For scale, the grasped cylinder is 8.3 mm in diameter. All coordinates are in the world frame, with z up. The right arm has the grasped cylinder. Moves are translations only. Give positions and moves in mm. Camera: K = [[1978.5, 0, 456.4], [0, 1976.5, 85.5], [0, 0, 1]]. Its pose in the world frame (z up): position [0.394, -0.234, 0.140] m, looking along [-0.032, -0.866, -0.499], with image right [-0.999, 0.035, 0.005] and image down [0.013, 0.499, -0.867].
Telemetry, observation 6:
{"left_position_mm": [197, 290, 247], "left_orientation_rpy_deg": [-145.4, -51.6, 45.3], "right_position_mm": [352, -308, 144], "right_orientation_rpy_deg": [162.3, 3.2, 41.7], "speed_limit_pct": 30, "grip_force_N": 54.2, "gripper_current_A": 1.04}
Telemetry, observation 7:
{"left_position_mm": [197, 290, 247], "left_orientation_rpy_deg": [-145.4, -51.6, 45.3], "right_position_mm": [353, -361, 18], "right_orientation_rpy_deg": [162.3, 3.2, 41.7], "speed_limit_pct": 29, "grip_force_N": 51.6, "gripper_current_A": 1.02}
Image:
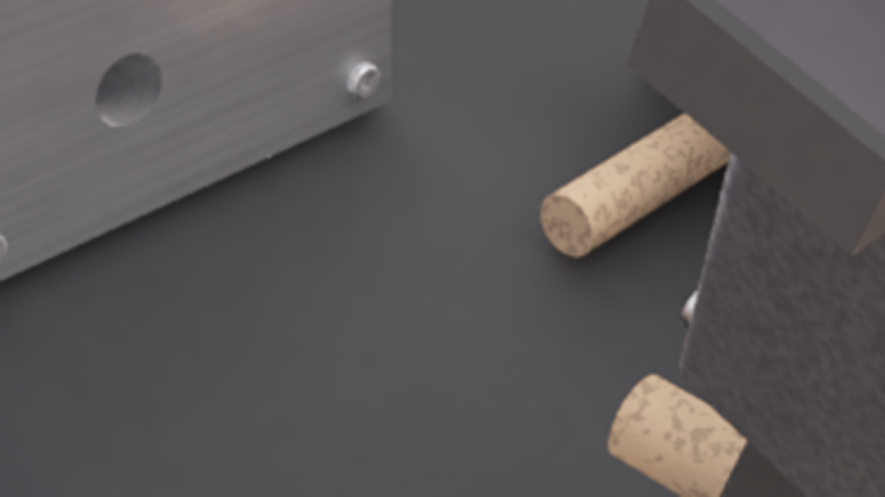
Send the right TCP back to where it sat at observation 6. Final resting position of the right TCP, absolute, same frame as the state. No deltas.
[352, -308, 144]
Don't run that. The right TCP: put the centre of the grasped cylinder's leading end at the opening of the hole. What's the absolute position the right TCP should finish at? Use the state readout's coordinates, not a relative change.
[407, -426, 16]
